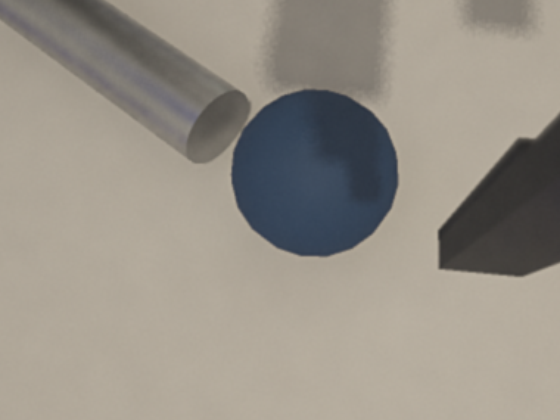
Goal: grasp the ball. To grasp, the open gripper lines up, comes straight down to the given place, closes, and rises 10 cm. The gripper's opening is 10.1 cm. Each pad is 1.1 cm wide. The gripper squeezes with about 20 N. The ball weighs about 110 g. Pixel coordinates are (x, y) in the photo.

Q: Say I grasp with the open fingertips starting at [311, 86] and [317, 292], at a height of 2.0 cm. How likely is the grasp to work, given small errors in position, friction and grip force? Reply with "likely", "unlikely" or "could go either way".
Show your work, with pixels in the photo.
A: Way in: clear.
The fingers overlap it by 5.0 cm from their tips.
Width at the pads: 6.9 cm
Once gripped, the pads press on it head-on.
Weight: about 110 g
Center of mass: [315, 173], 0.2 cm horizontally from the middle of where it's gripped
The pads can hold that.
Answer: likely
